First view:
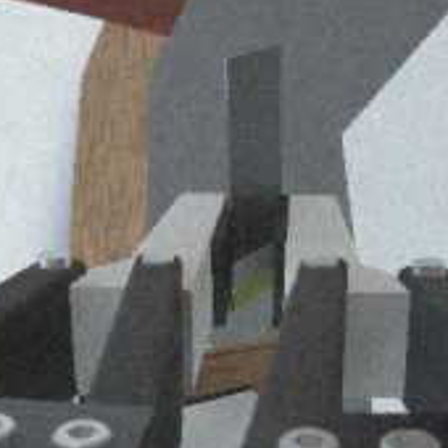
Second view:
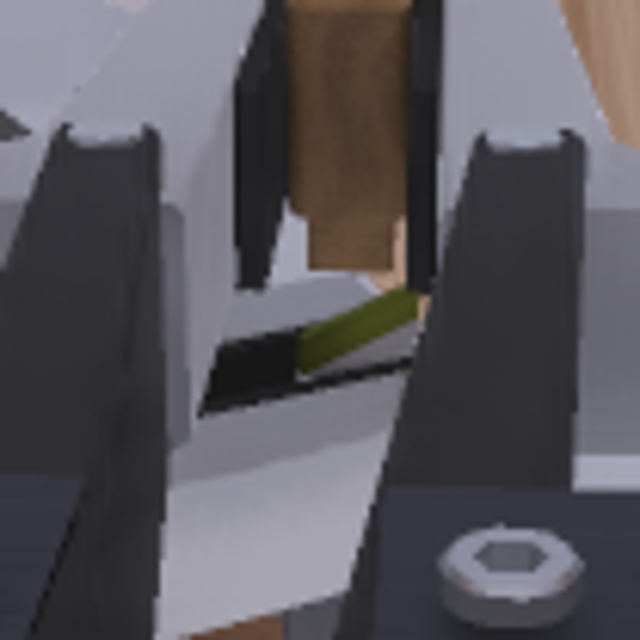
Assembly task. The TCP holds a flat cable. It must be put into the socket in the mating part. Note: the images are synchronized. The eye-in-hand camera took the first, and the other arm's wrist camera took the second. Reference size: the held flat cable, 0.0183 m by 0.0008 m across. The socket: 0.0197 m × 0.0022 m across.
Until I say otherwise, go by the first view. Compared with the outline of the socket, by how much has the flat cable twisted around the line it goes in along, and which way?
Anticlockwise, 34°.
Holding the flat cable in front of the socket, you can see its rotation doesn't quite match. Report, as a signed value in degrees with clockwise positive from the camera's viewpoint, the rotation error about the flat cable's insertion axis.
-34 degrees
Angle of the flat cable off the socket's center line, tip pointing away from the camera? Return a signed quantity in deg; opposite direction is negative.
4
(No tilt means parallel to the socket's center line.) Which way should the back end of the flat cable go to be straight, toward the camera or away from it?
Away from the camera, by 4°.
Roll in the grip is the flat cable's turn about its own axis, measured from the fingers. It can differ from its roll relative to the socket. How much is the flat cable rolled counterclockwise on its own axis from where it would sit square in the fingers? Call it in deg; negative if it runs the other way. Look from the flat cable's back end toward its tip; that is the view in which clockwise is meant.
-30
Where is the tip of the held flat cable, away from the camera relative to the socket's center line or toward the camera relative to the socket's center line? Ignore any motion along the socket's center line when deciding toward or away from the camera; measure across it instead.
Away
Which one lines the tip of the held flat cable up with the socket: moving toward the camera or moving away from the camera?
Toward
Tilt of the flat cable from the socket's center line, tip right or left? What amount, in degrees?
Right, 1 degree
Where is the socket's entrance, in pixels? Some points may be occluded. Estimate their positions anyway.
(234, 351)
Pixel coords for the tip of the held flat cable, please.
(257, 294)
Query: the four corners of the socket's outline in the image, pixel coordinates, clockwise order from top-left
(187, 356), (275, 341), (280, 345), (190, 360)
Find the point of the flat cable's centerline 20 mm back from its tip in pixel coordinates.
(256, 200)
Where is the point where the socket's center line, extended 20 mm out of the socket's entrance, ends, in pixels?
(233, 258)
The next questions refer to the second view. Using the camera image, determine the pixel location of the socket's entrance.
(356, 215)
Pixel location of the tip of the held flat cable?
(362, 305)
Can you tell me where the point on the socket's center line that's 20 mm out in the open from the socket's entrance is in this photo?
(357, 412)
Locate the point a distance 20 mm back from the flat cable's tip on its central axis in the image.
(349, 492)
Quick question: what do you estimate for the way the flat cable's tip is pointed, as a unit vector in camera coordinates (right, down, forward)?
[0.07, -0.96, -0.26]
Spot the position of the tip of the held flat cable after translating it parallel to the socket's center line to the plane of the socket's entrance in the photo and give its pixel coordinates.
(362, 192)
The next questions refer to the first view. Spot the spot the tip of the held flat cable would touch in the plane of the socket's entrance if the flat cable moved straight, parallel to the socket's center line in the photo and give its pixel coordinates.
(257, 346)
